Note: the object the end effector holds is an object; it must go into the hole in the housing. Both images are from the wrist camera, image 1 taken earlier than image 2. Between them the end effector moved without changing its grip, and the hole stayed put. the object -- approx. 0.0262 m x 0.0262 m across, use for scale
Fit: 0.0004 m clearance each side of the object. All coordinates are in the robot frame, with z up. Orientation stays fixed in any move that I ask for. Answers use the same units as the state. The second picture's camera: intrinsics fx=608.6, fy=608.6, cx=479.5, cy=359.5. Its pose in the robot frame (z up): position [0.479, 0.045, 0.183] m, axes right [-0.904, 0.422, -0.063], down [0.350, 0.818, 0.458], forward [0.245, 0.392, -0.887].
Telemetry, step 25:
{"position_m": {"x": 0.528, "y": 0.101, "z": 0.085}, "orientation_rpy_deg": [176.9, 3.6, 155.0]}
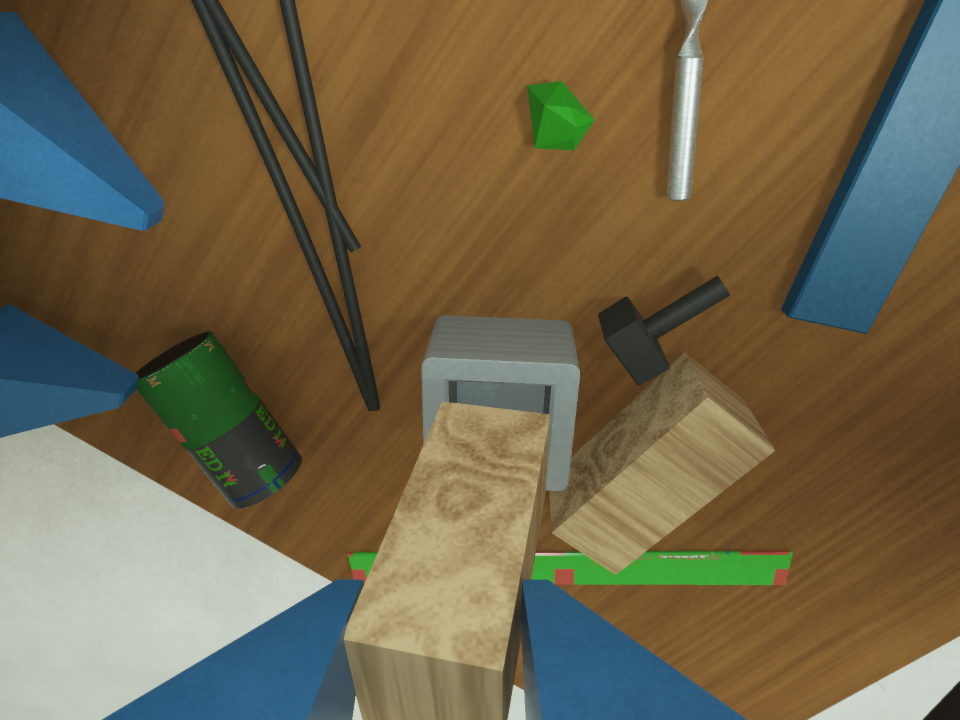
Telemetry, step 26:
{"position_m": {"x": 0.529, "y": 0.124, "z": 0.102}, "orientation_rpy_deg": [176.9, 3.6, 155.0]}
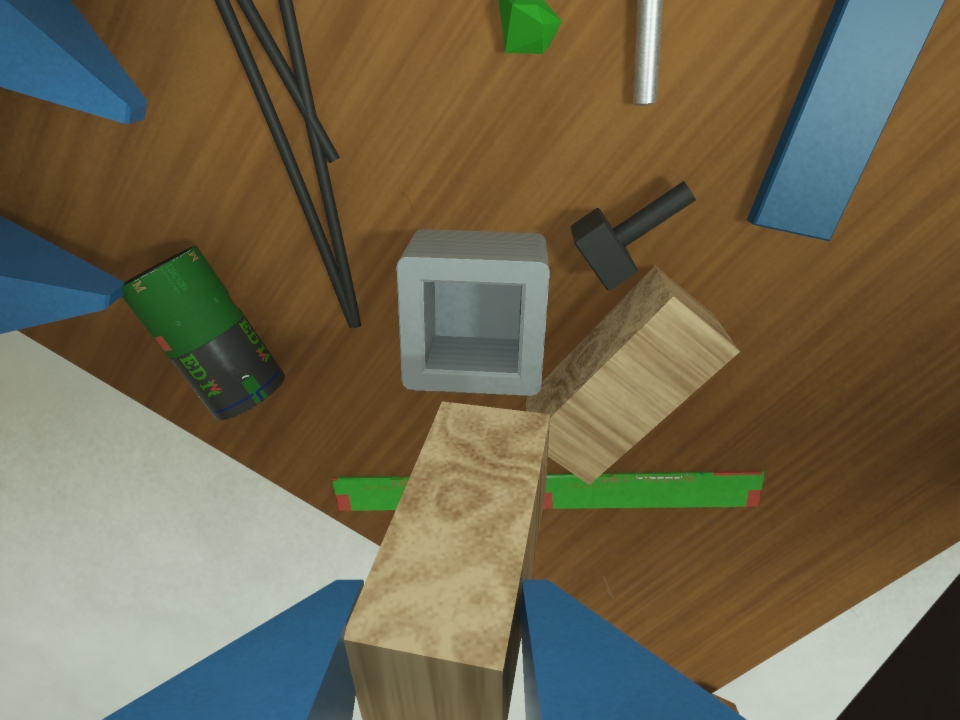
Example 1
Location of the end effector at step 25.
{"x": 0.528, "y": 0.101, "z": 0.085}
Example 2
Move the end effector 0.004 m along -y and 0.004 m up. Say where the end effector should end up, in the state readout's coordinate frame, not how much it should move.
{"x": 0.529, "y": 0.120, "z": 0.106}
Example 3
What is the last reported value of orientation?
[176.9, 3.6, 155.0]
